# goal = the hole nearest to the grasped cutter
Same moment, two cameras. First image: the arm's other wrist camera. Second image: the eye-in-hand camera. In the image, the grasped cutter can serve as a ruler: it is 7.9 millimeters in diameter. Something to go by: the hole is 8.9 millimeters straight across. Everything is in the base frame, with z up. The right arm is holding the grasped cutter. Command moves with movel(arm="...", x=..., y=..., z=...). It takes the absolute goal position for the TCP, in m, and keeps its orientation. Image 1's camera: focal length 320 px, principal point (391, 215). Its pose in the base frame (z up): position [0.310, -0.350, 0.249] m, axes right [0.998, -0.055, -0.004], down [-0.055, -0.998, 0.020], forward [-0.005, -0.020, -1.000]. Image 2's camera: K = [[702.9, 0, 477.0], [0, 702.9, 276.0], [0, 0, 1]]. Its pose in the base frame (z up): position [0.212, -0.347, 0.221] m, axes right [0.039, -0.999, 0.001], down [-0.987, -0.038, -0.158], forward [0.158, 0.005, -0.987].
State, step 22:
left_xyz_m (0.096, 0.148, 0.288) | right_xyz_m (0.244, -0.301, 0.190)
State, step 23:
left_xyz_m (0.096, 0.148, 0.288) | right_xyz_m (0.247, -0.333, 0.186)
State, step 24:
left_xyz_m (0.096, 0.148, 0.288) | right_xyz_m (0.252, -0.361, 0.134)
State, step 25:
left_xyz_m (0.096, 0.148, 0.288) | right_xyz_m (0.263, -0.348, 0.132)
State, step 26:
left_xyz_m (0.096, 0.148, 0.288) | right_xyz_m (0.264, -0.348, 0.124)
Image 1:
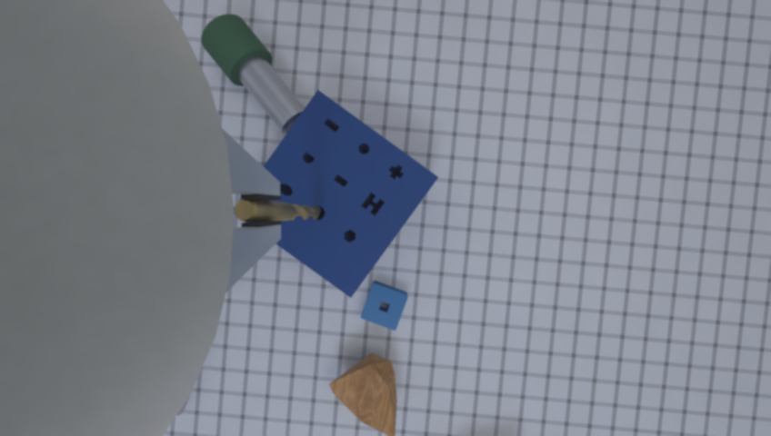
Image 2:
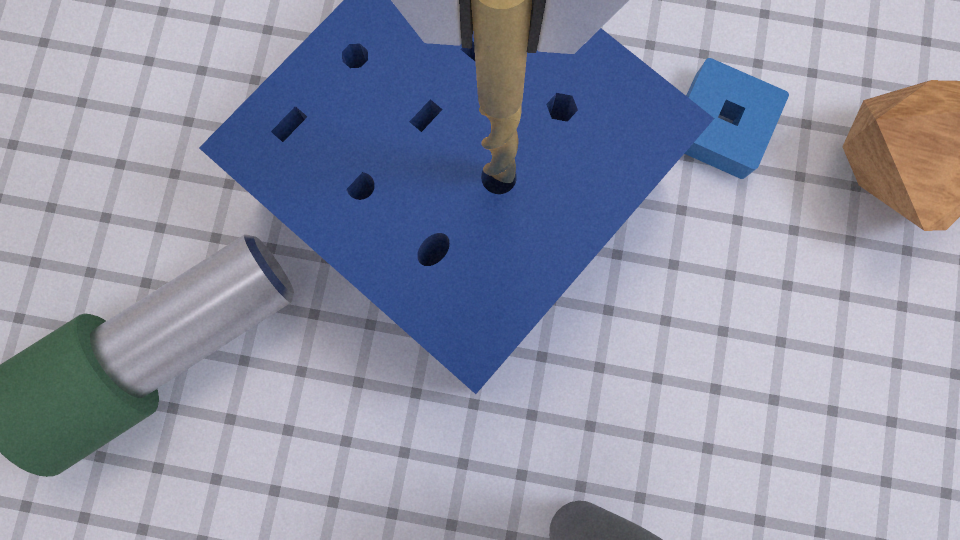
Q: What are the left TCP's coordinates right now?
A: (0.096, 0.148, 0.288)
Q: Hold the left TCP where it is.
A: movel(arm="left", x=0.096, y=0.148, z=0.288)
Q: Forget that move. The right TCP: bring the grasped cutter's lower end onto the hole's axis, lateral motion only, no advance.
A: movel(arm="right", x=0.264, y=-0.348, z=0.124)
